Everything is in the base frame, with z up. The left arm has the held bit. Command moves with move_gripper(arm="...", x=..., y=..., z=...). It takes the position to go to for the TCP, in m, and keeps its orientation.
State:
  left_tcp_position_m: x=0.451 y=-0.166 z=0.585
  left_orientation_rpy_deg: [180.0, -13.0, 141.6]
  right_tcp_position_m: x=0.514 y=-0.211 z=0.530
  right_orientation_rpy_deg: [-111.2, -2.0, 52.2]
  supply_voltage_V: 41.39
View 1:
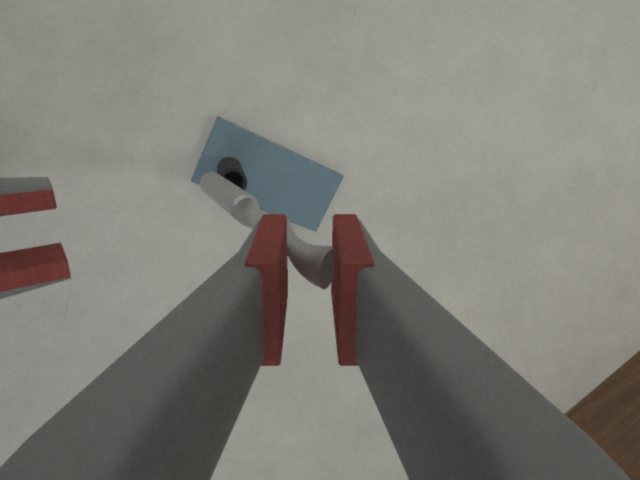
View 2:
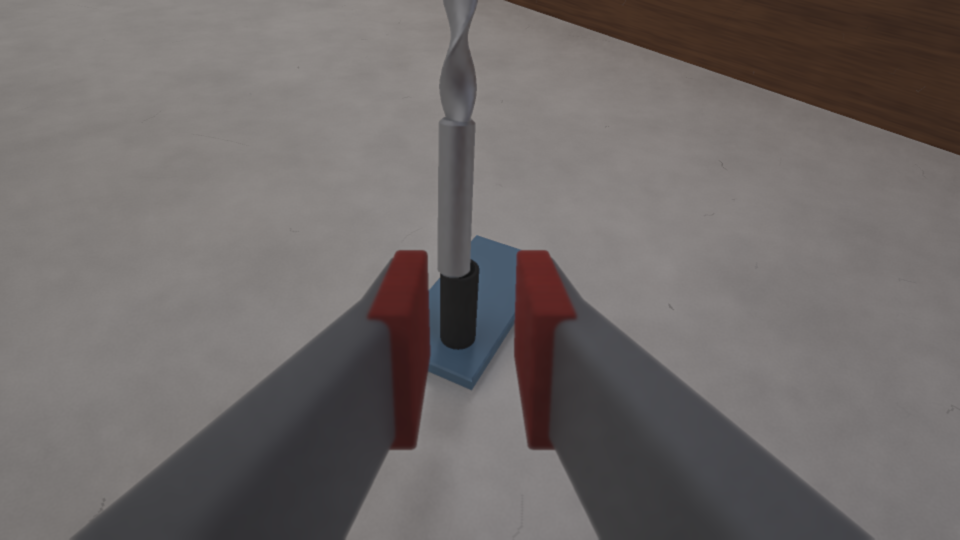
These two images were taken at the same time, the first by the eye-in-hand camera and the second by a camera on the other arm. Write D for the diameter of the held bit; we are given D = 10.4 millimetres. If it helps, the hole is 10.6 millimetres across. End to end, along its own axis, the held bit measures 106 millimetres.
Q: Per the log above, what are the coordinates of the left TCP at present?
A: x=0.451 y=-0.166 z=0.585
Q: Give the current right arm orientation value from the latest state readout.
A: [-111.2, -2.0, 52.2]
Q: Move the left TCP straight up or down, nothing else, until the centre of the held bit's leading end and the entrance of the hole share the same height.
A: move_gripper(arm="left", x=0.451, y=-0.166, z=0.578)
